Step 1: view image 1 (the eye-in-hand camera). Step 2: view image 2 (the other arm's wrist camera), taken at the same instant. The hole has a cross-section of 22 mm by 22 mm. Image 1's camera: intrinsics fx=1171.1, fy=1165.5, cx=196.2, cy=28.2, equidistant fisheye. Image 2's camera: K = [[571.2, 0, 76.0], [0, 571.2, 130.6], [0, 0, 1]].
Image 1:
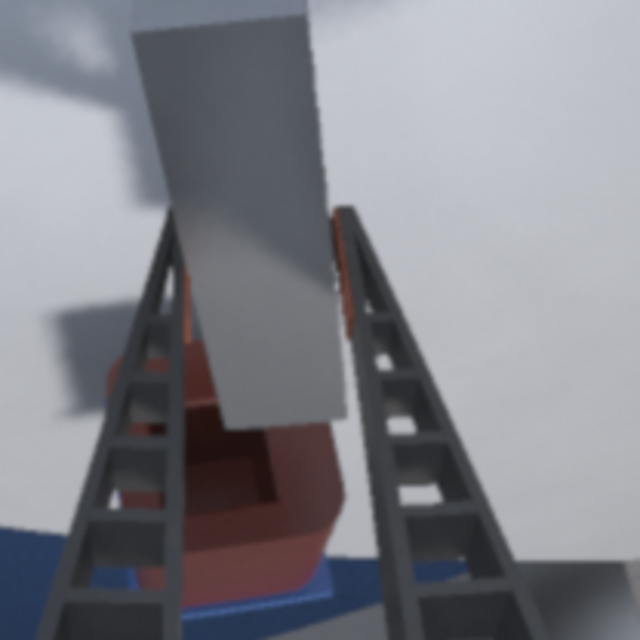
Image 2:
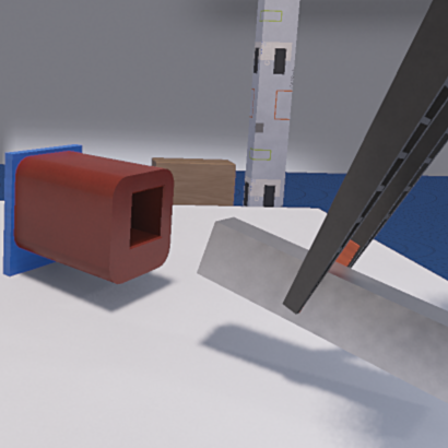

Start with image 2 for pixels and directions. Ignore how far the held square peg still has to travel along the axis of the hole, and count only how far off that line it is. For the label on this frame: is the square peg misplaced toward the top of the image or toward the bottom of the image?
Bottom

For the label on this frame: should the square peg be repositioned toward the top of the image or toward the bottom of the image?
Top

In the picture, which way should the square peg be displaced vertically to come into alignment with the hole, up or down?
Up

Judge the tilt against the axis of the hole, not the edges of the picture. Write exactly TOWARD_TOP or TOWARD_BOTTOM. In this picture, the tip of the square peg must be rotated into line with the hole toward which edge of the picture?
TOWARD_BOTTOM

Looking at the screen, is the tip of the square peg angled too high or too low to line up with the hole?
Too high

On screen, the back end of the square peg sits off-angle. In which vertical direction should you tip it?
Up

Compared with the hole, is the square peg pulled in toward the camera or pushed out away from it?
Pulled in

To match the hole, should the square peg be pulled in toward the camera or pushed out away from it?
Pushed out

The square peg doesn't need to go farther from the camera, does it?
Yes, it does.

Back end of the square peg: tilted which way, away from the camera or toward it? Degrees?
Away from the camera, 11°
